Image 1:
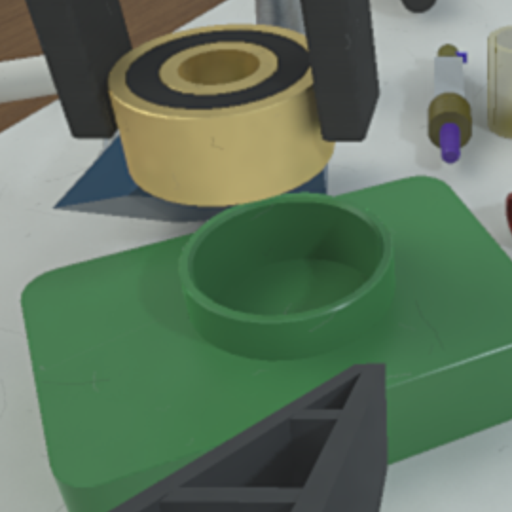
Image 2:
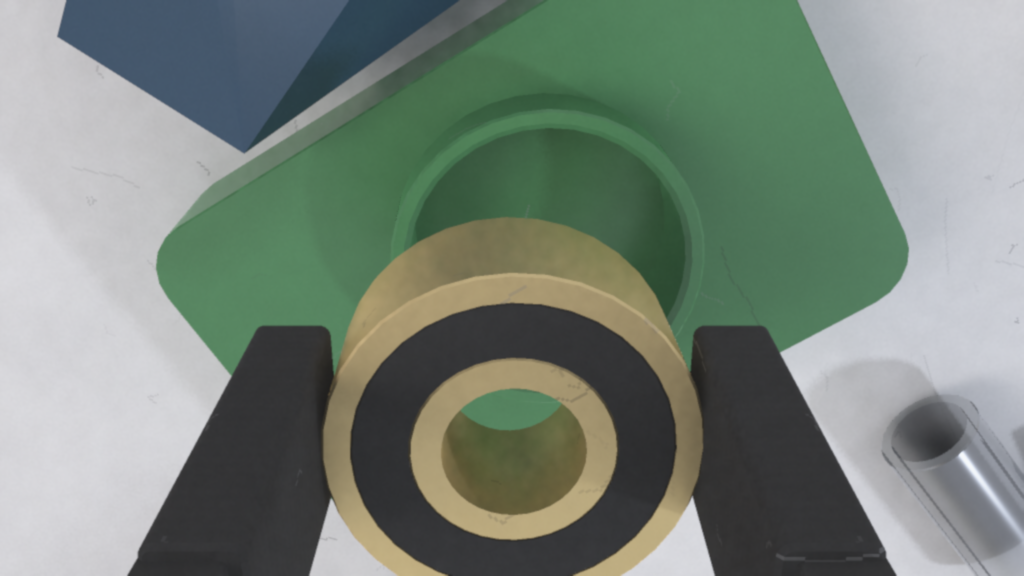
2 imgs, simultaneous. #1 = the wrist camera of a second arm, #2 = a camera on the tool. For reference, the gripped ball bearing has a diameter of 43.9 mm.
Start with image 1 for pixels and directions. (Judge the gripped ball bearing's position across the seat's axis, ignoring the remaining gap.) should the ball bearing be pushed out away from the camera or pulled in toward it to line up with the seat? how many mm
pushed out away from the camera, 1 mm
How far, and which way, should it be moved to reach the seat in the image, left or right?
8 mm right
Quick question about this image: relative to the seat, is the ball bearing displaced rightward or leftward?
It's displaced leftward.
